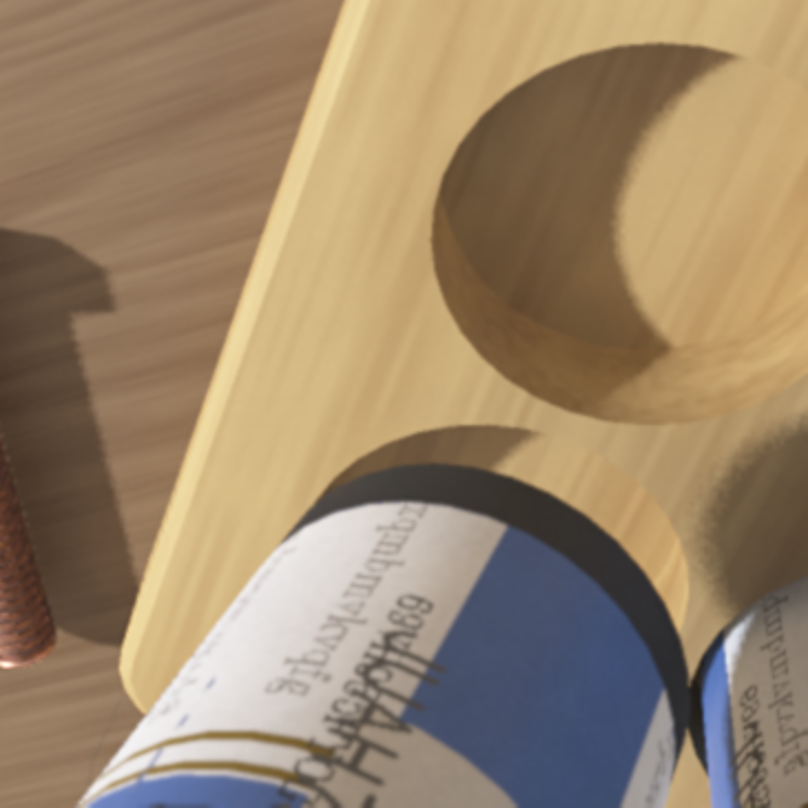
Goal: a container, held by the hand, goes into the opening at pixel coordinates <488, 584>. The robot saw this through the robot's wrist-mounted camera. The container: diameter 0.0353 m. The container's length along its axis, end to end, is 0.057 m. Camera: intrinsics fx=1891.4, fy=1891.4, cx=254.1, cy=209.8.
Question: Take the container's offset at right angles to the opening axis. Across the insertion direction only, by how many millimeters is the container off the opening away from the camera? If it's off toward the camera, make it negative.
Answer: -18.4 mm
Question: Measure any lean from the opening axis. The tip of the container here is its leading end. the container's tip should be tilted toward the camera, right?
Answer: yes
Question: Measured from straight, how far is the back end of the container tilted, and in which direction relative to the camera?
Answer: 8°, toward the camera
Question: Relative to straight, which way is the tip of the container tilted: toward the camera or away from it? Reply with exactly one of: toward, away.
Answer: away
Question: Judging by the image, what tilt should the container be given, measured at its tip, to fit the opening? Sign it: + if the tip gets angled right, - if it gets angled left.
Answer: -14°
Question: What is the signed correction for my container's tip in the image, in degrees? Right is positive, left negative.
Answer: -14°
